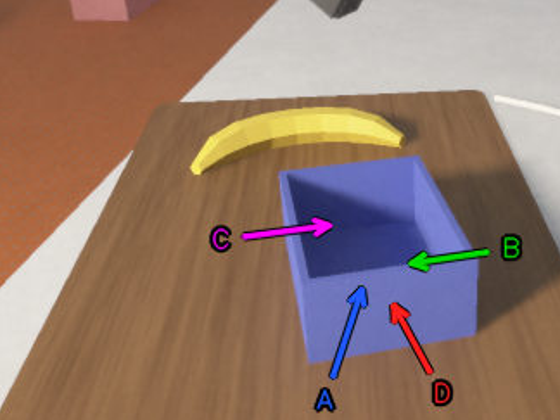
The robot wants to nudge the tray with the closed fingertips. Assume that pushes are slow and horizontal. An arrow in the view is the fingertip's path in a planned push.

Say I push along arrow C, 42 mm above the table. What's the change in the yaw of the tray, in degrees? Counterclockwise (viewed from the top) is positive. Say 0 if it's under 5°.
0
